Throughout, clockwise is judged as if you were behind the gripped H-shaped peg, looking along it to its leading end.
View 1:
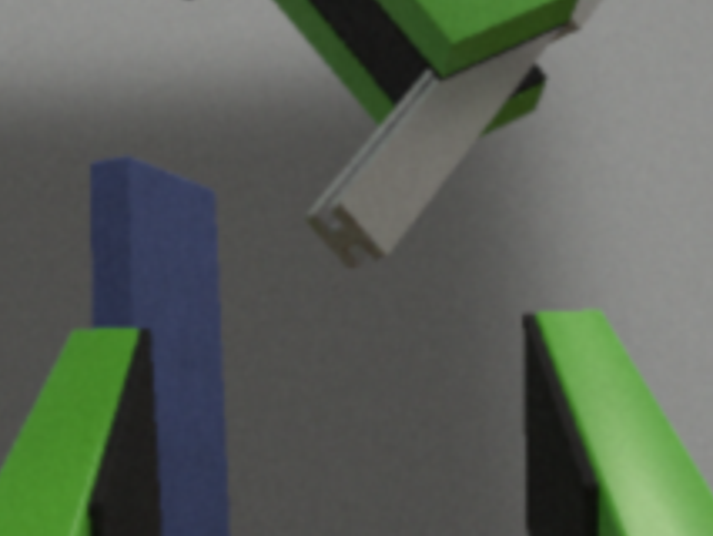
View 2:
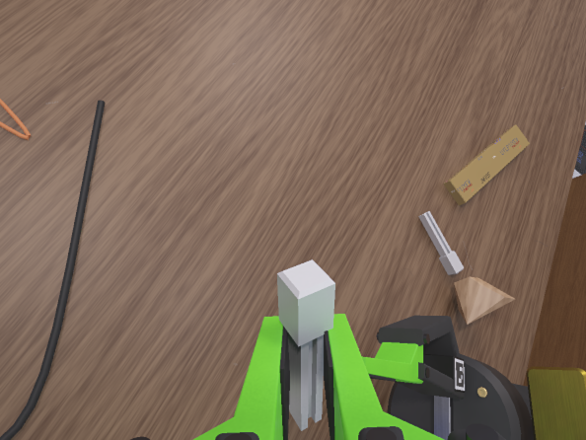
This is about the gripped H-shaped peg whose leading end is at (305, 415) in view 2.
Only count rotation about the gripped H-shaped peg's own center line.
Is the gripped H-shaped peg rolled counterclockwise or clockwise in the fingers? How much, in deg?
counterclockwise, 29 degrees

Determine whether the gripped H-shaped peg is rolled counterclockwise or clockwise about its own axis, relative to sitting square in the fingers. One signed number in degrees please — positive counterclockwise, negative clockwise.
29
